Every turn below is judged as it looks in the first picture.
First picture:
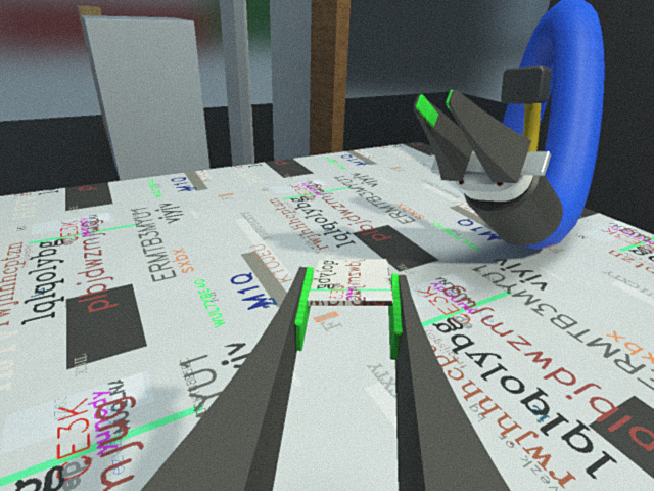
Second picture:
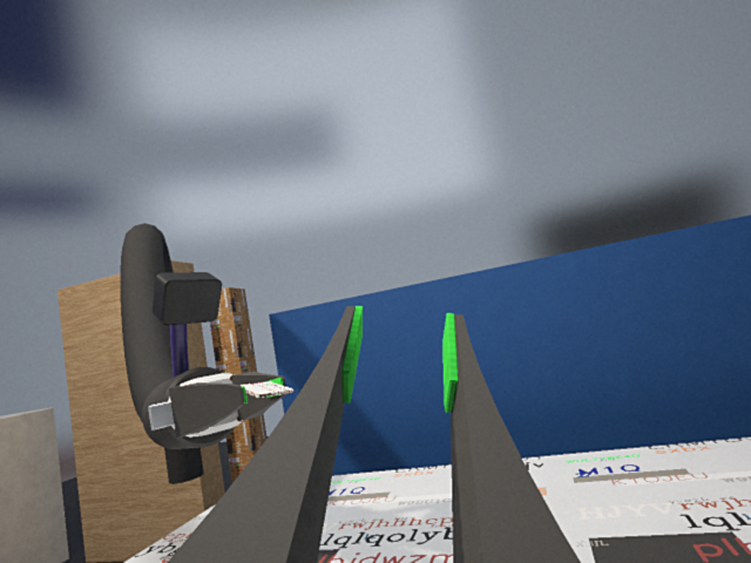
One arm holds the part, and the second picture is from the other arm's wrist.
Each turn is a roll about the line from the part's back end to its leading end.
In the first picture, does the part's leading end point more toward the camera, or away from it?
away

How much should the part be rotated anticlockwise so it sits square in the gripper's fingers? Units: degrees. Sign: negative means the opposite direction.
-5

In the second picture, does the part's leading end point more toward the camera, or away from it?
toward
